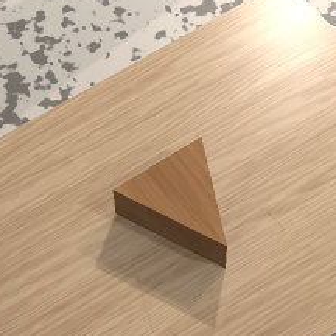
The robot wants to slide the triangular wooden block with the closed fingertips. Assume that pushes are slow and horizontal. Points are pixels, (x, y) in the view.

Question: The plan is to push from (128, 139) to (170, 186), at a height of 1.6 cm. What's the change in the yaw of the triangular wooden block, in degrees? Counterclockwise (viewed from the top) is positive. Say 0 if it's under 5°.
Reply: 0
